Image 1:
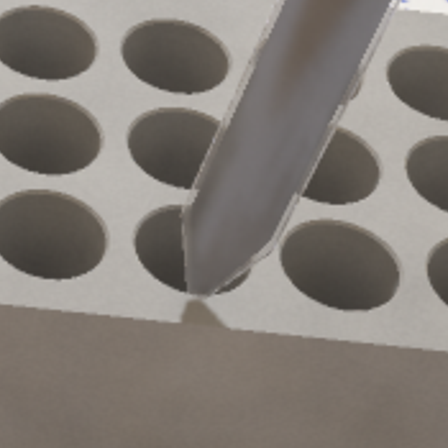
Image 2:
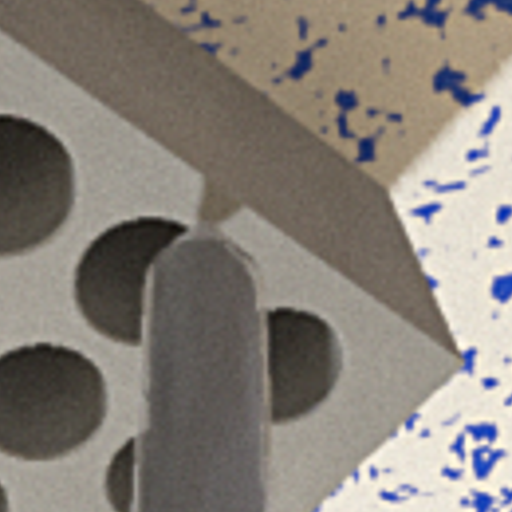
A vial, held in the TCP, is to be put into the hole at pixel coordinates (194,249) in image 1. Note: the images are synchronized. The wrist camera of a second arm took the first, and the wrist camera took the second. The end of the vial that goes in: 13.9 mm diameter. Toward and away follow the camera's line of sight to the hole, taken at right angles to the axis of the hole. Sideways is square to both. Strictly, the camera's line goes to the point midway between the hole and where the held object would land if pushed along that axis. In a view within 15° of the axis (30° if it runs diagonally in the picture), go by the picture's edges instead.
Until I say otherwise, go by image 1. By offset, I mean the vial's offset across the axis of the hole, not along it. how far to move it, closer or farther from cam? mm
farther, 9.7 mm
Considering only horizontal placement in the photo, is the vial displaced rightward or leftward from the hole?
It's displaced rightward.
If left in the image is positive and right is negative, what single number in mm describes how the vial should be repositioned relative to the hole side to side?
+2.7 mm
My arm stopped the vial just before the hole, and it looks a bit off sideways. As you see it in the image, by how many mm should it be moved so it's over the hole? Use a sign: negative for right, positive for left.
+2.7 mm
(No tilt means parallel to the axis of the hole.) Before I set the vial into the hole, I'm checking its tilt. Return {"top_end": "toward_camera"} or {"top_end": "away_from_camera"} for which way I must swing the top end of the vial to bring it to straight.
{"top_end": "toward_camera"}
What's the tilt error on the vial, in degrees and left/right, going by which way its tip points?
3.6° left
